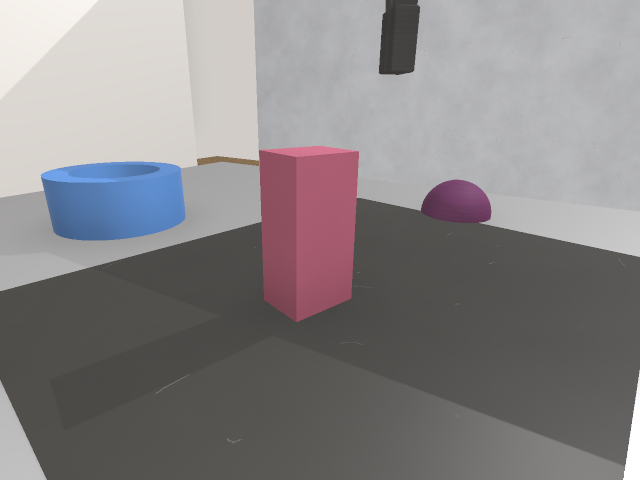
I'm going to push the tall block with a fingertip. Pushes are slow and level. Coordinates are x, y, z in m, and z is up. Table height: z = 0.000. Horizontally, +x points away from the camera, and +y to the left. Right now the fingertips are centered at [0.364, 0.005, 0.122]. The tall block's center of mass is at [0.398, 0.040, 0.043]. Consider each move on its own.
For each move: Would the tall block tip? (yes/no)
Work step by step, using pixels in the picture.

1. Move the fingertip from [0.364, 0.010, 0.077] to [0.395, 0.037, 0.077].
Center of mass: [308, 230]
Path: [375, 184] to [314, 171]
The push is 0.077 m up, and the edge of the base is 0.016 m past the center of mass.
Tipping takes table friction over about 0.2, and most tables have more.
Answer: yes

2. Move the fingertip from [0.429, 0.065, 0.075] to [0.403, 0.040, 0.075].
Center of mass: [308, 230]
Path: [269, 163] to [309, 171]
The push is 0.075 m up, and the edge of the base is 0.016 m past the center of mass.
Tipping takes table friction over about 0.2, and most tables have more.
Answer: yes
